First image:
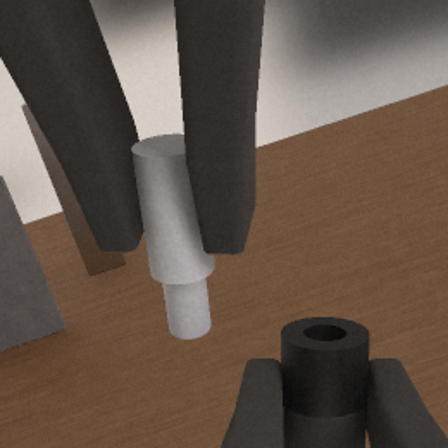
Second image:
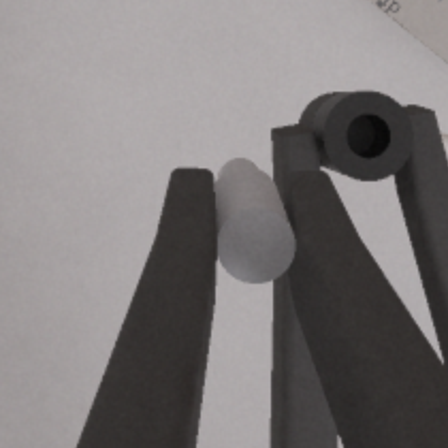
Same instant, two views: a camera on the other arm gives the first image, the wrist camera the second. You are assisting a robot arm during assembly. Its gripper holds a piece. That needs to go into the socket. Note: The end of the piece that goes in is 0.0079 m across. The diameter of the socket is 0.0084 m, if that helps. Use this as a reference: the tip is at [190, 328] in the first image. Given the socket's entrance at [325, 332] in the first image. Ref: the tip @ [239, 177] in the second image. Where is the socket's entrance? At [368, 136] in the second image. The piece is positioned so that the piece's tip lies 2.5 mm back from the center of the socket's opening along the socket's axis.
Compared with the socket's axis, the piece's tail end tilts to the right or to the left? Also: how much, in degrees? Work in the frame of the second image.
2 degrees left

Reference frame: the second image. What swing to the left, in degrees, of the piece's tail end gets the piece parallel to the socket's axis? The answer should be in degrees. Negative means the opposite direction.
-2

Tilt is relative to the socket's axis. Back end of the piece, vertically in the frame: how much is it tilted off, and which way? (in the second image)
11°, down

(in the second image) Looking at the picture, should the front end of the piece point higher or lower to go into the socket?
lower

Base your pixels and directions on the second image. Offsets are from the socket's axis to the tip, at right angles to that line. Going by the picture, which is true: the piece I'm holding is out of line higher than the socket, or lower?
lower

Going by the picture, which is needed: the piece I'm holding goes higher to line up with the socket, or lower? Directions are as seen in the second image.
higher
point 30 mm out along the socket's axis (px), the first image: [328, 178]
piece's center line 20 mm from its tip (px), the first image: [177, 232]
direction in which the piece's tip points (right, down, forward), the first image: [0.07, 0.87, 0.48]
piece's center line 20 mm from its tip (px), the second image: [247, 212]
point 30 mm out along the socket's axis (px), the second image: [413, 143]
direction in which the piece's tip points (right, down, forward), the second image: [0.00, -0.14, 0.99]
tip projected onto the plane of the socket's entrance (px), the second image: [238, 176]
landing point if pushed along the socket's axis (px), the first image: [190, 340]
